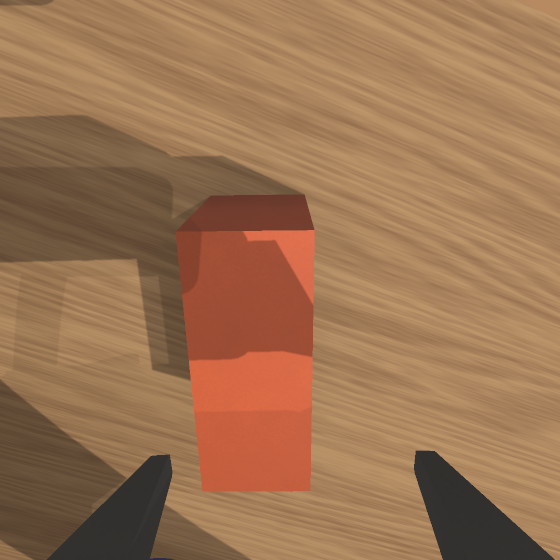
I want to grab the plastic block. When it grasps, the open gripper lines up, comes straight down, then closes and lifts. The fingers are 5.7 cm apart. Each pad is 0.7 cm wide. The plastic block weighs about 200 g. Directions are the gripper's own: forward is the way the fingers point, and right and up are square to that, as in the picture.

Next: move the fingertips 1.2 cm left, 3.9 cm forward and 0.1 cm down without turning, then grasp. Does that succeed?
Yes.

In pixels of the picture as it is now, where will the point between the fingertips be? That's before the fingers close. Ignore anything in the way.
(253, 373)

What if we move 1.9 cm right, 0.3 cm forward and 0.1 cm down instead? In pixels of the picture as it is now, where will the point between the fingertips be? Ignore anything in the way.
(369, 452)

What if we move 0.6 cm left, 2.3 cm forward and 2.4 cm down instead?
(273, 465)

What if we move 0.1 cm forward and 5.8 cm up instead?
(286, 216)
